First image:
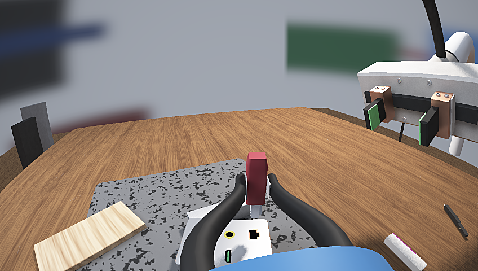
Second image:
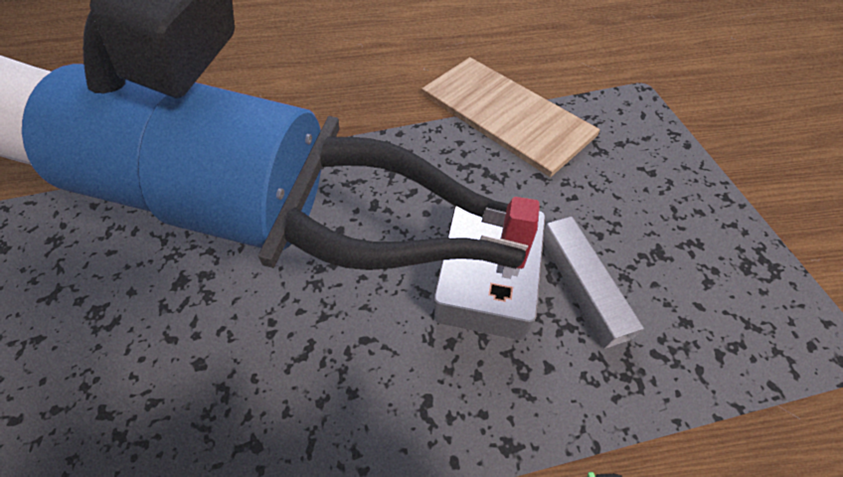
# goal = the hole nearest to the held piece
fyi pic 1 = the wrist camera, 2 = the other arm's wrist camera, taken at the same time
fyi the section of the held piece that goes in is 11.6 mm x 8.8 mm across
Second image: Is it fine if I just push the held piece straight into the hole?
Yes. It's lined up and straight, so push it straight in.
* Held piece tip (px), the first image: (254, 213)
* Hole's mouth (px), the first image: (253, 234)
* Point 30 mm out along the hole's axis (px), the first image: (254, 210)
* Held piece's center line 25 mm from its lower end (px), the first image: (255, 189)
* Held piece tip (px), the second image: (507, 269)
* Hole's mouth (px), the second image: (500, 291)
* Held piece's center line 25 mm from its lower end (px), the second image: (514, 245)
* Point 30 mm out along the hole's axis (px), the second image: (507, 266)
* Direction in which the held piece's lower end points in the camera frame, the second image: [0.03, 0.55, 0.84]
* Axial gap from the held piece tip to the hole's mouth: 26 mm
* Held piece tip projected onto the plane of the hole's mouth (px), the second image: (501, 291)
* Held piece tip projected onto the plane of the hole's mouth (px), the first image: (253, 234)
